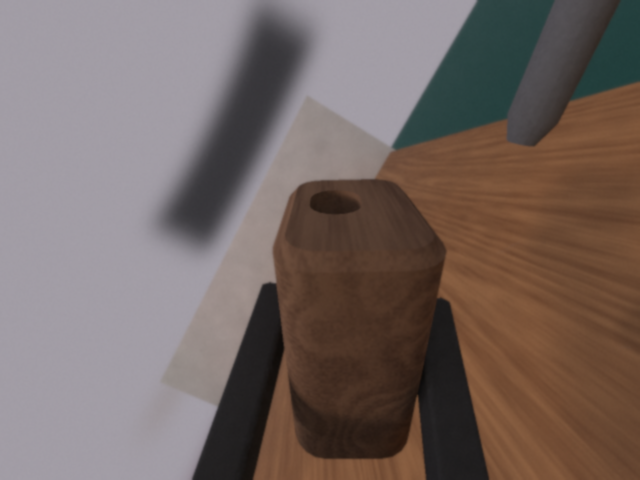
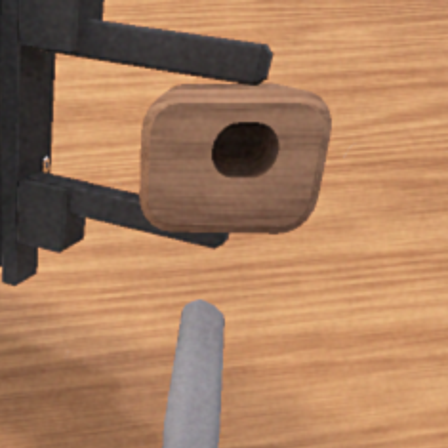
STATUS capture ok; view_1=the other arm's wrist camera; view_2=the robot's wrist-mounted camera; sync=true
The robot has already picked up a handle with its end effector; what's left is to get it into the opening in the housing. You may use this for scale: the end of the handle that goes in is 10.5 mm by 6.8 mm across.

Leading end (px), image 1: (520, 142)
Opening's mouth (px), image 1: (335, 201)
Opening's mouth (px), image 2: (244, 151)
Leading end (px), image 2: (203, 309)
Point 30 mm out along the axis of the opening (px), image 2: (256, 172)
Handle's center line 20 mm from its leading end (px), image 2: (199, 355)
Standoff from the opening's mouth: 12 mm
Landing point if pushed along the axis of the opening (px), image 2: (203, 292)
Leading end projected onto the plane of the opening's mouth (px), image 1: (501, 208)
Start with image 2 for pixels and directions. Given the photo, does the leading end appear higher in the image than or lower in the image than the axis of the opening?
Lower
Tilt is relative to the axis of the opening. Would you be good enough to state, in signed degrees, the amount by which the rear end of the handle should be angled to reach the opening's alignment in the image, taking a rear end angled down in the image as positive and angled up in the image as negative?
-9°
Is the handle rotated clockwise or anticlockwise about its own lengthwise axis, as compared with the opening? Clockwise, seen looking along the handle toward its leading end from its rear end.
Clockwise
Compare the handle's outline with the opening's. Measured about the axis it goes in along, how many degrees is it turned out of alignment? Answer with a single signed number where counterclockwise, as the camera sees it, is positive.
-24 degrees
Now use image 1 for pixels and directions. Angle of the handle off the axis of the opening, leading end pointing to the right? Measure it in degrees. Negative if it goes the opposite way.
-9
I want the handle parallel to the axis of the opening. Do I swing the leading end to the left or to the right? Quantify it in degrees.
Right, 9°
